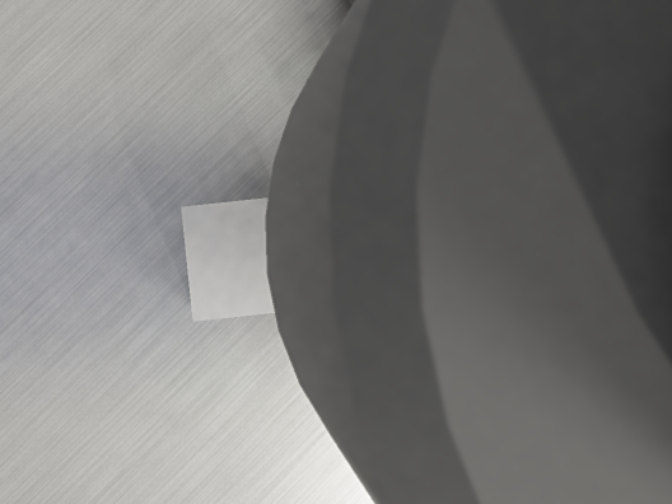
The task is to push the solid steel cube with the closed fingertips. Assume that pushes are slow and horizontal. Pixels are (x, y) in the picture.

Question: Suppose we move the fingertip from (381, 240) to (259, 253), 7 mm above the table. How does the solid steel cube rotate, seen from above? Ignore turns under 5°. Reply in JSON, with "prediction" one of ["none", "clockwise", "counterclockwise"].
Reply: {"prediction": "none"}
